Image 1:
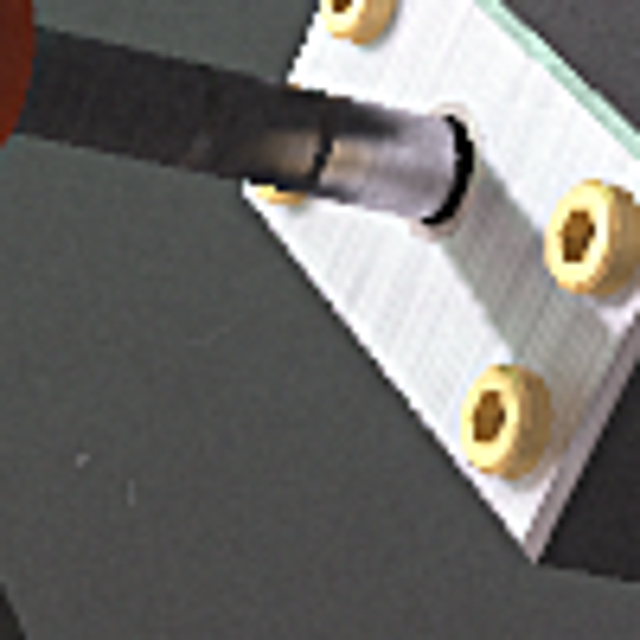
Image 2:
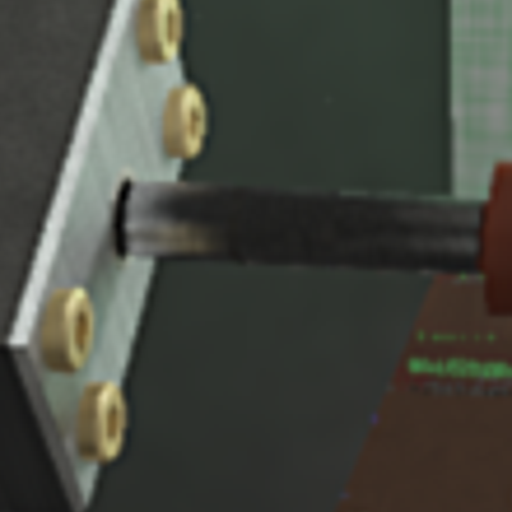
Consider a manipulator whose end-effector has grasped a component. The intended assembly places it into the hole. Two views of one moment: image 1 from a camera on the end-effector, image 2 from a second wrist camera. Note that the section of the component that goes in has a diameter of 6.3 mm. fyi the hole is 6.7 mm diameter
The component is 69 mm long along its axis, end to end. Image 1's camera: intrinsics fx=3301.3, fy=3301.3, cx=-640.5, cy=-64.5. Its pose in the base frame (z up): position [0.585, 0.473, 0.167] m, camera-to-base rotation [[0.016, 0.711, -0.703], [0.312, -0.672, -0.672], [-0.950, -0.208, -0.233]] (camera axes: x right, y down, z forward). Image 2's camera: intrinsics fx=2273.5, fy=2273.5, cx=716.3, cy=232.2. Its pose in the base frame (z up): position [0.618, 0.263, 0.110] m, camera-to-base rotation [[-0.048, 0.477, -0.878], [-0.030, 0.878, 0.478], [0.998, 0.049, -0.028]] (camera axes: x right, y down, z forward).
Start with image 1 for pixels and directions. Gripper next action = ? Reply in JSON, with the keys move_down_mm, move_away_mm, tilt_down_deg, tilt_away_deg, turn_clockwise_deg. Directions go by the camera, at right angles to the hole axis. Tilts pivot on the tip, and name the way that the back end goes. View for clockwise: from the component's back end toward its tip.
{"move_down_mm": 0.0, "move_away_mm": 0.0, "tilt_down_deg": 0, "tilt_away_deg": 0, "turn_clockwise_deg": 0}

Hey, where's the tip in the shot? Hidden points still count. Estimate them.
(438, 170)

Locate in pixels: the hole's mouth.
(440, 171)

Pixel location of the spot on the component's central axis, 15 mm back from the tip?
(214, 121)

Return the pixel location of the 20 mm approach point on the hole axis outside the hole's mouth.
(140, 105)

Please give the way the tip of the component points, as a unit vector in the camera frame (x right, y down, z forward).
[0.95, 0.21, 0.23]

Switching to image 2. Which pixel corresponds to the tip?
(126, 218)

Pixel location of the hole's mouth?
(124, 218)

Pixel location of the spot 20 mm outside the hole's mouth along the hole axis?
(369, 230)

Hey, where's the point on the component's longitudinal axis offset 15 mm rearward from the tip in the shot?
(310, 228)

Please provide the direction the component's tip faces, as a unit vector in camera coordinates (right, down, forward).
[-1.00, -0.05, 0.03]

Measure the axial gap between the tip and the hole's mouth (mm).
0.2 mm

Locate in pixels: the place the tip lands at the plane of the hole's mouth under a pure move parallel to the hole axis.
(124, 218)

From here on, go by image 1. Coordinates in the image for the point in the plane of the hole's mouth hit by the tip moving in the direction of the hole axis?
(440, 171)
